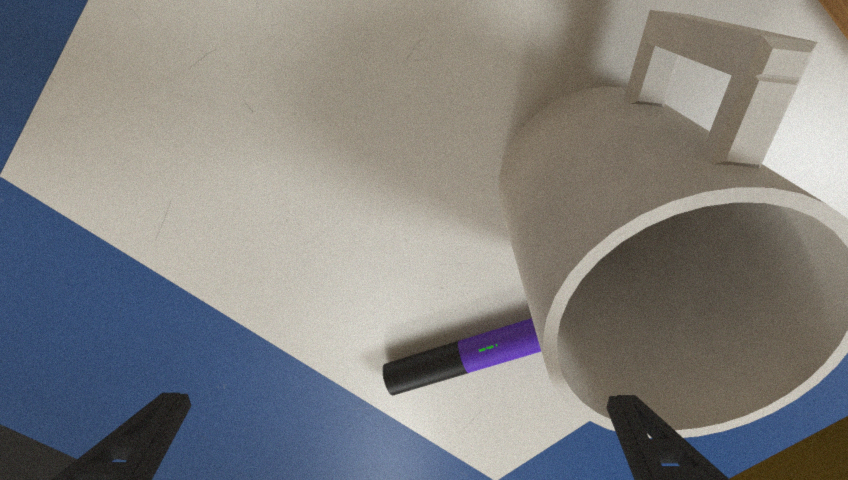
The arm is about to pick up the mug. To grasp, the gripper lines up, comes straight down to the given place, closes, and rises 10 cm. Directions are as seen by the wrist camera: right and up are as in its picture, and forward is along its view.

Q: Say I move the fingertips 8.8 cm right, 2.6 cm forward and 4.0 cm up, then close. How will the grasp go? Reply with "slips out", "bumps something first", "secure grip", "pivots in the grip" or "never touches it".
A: secure grip
